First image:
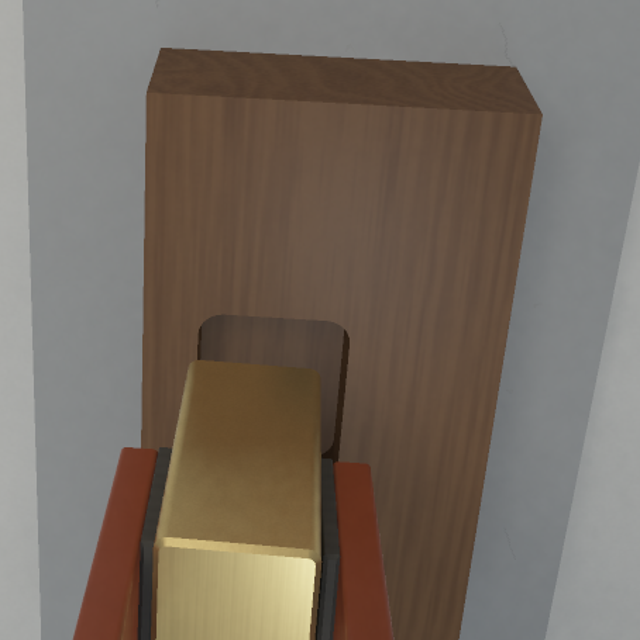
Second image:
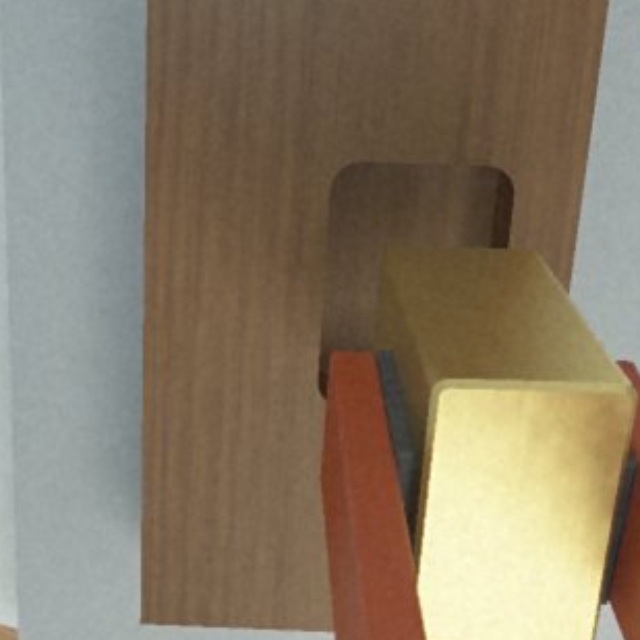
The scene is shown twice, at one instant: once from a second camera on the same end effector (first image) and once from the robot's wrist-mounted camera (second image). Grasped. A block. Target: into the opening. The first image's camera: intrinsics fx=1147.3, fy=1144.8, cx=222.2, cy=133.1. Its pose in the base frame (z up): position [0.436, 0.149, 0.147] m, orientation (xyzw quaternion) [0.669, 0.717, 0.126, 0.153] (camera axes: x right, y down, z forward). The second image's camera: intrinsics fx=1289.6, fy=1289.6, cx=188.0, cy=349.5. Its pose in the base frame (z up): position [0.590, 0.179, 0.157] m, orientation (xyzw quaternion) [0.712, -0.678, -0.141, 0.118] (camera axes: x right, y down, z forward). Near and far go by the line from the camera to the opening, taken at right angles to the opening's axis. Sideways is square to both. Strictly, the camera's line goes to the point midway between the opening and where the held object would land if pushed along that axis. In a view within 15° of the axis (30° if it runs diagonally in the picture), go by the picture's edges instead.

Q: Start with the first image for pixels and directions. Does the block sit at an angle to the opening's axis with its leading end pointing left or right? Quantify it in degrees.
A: right, 1 degree
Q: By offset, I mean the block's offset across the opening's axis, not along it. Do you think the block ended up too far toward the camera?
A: Yes
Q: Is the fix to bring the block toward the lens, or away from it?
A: Away from the lens, 4 mm.
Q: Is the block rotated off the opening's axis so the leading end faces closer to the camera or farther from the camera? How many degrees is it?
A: farther, 2 degrees
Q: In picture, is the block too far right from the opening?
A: No
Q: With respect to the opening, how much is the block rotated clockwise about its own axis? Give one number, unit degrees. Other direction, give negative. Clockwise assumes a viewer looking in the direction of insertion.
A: 0
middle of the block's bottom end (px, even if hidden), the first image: (249, 449)
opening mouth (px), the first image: (269, 409)
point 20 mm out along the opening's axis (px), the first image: (266, 500)
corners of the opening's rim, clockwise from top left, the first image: (198, 313), (351, 322), (334, 500), (192, 490)
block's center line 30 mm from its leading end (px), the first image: (235, 608)
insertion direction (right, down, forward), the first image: [0.05, -0.39, 0.92]
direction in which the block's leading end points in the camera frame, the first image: [0.08, -0.35, 0.93]
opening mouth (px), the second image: (413, 291)
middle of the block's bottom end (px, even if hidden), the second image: (448, 360)
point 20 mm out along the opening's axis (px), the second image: (435, 349)
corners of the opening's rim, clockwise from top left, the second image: (331, 160), (517, 166), (488, 413), (316, 407)
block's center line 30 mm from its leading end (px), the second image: (503, 490)
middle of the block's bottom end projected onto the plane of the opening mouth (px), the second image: (432, 319)
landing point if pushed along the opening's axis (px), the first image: (252, 389)
